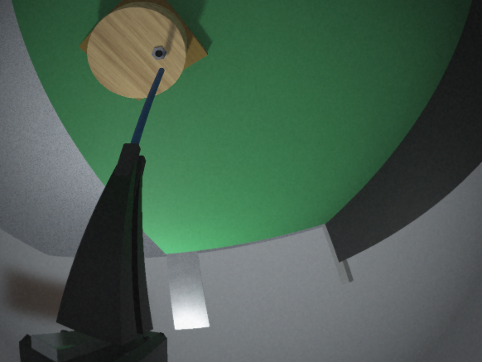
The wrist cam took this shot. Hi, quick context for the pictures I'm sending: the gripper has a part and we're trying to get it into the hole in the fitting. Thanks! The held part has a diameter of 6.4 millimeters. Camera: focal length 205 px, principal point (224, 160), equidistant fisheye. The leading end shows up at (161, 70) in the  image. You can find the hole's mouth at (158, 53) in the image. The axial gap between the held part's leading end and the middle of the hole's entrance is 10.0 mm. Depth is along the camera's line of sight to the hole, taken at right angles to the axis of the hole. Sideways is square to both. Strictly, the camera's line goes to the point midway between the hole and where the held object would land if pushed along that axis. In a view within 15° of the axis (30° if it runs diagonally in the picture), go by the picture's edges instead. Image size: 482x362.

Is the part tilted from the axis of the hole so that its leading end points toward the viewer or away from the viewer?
toward
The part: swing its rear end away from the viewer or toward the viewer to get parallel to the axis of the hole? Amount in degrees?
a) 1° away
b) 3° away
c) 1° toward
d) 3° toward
d
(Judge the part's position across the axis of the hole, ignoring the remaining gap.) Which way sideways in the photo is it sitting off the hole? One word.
right
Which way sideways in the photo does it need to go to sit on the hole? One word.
left
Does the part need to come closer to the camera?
Yes.
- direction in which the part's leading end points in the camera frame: [-0.02, -0.82, 0.58]
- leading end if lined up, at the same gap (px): (157, 57)
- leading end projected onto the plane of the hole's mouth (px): (162, 66)
